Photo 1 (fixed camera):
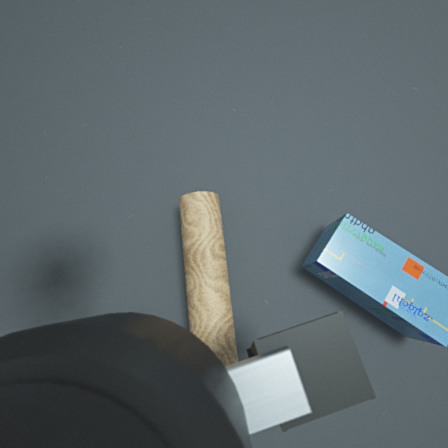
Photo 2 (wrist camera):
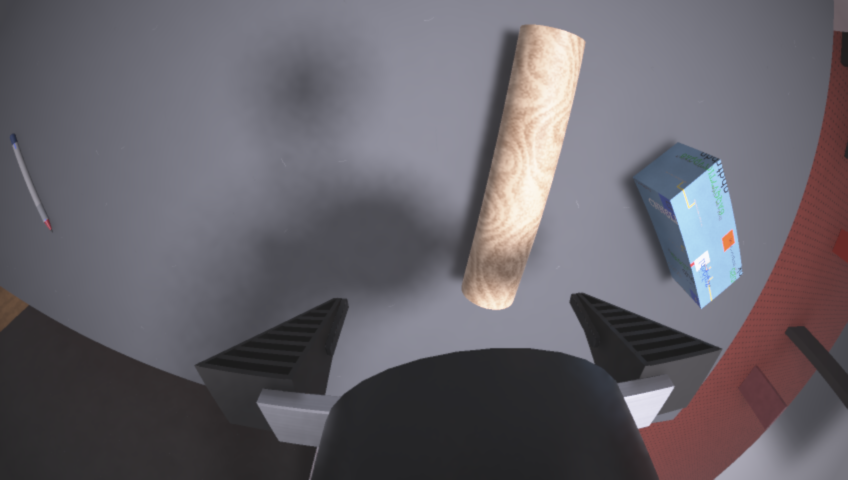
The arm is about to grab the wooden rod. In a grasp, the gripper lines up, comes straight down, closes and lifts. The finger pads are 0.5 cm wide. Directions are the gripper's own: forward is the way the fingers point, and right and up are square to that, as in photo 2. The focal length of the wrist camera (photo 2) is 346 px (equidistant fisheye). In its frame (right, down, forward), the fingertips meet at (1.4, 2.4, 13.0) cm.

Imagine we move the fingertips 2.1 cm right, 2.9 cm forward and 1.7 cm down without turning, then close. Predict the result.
The fingers miss it, and close on air.

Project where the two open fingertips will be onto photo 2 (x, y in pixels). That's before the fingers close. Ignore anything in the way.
(407, 295) and (581, 289)

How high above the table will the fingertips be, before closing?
3.5 cm

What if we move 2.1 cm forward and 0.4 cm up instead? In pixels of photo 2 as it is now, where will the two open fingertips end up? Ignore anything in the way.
(356, 266) and (556, 263)

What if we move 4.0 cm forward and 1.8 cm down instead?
(369, 284) and (538, 281)
